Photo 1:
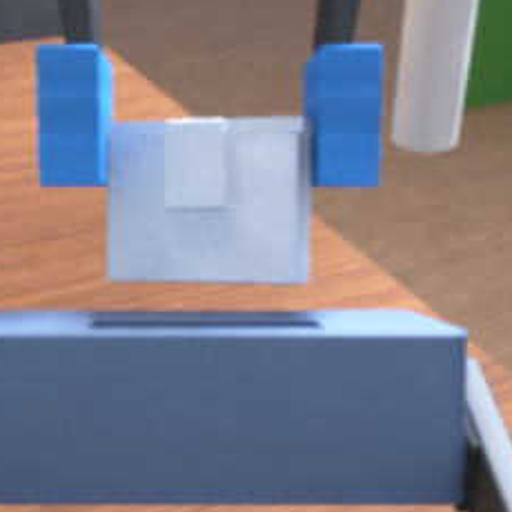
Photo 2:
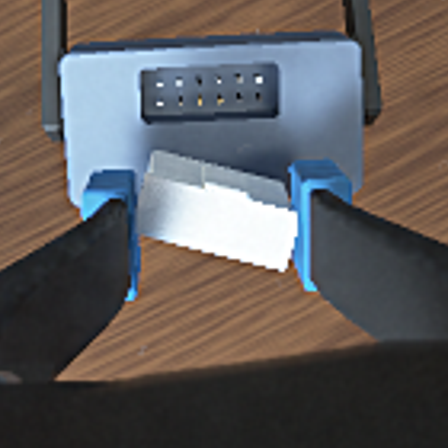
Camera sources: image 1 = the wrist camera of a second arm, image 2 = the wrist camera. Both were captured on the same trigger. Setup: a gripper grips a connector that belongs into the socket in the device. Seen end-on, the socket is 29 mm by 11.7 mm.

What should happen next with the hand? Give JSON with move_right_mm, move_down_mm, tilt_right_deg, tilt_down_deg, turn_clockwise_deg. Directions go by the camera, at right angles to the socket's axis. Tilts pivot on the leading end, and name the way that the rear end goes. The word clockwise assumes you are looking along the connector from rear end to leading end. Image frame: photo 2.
{"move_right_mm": -0.6, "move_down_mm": -19.6, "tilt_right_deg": 0, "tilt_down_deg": 0, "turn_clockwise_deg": -18}

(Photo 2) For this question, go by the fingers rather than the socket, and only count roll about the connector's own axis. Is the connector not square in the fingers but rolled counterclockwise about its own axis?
No
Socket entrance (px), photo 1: (204, 324)
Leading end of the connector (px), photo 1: (208, 281)
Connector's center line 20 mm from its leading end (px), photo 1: (208, 143)
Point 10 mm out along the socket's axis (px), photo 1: (204, 244)
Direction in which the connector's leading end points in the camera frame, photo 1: [-0.01, 1.00, 0.08]
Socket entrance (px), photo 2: (210, 93)
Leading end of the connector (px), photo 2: (212, 190)
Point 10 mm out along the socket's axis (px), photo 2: (212, 101)
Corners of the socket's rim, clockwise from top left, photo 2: (138, 68), (278, 61), (280, 117), (142, 124)
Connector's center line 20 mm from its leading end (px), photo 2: (215, 219)
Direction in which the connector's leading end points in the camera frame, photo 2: [0.04, -0.21, 0.98]
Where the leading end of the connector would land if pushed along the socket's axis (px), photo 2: (211, 184)
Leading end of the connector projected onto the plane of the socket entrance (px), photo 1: (208, 312)
